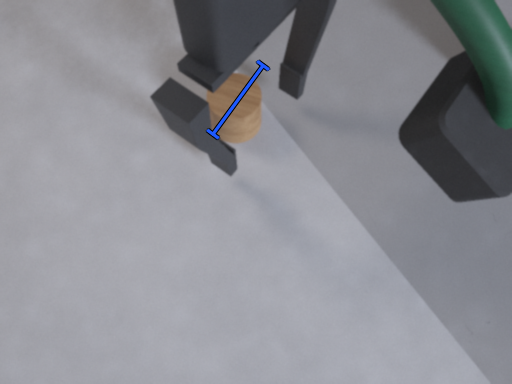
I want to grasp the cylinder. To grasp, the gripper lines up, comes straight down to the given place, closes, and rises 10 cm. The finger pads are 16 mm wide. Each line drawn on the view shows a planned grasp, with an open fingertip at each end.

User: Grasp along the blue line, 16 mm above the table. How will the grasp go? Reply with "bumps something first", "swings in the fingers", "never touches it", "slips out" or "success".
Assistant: success
